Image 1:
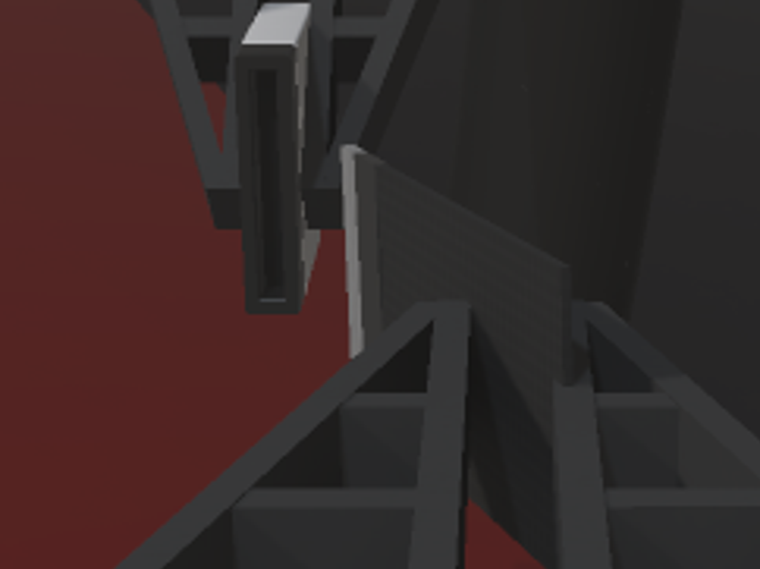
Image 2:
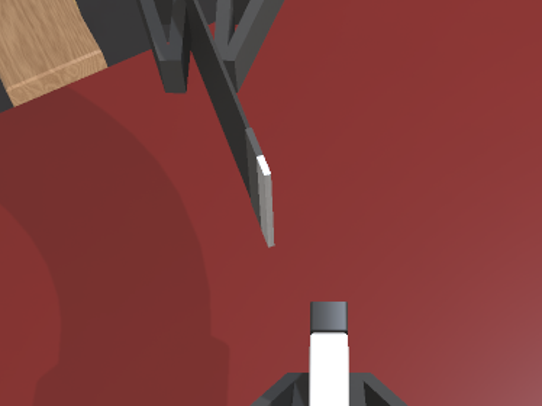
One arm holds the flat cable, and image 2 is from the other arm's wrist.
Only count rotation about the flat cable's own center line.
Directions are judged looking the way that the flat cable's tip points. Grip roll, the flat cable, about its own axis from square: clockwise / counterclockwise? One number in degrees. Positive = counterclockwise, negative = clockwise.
2

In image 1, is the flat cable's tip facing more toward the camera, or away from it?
away
